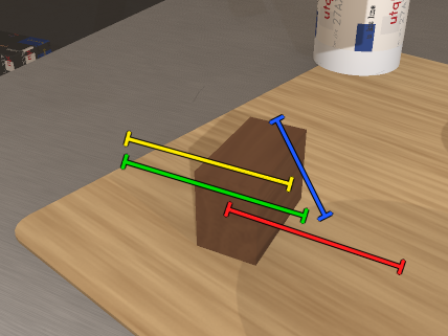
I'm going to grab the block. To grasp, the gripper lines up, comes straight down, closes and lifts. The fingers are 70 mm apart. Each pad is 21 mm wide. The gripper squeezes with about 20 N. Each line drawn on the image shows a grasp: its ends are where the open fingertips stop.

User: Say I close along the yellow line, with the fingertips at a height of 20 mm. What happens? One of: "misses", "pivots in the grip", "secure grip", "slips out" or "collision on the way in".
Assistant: secure grip
